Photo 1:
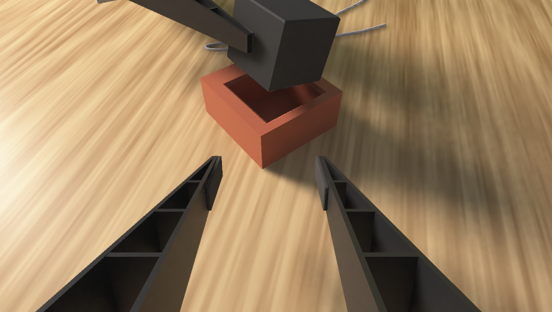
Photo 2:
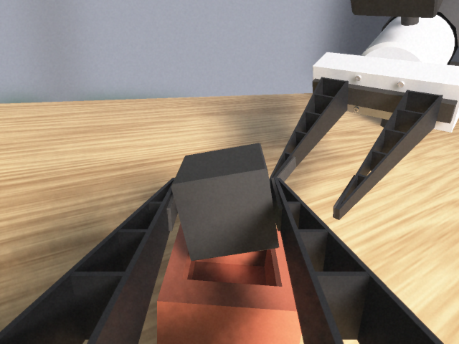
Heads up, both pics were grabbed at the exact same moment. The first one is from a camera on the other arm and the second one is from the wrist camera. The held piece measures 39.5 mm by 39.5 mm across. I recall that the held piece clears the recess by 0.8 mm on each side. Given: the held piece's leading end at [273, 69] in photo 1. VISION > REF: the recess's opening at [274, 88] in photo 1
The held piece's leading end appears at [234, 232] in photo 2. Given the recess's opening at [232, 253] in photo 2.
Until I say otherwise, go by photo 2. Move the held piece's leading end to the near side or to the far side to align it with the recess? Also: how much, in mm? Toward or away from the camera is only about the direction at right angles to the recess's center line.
far side, 0.6 mm
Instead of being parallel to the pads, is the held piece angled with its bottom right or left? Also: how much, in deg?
right, 10.1 degrees
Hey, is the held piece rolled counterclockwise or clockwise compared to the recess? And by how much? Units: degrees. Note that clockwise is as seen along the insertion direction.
counterclockwise, 0.4 degrees
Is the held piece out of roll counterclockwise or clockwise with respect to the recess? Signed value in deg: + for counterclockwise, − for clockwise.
0.4
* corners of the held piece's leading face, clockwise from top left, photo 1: [228, 58], [277, 51], [317, 80], [268, 91]
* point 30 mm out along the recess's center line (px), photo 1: [274, 43]
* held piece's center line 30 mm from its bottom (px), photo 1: [285, 18]
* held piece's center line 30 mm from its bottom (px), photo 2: [223, 176]
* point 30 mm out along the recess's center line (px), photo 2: [238, 200]
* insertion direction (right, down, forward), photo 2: [-0.09, 0.92, 0.39]
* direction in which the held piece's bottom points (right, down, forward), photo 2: [0.18, 0.92, 0.36]
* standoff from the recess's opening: 12.8 mm
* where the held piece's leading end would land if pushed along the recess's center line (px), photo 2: [232, 253]
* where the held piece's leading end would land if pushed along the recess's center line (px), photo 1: [273, 87]
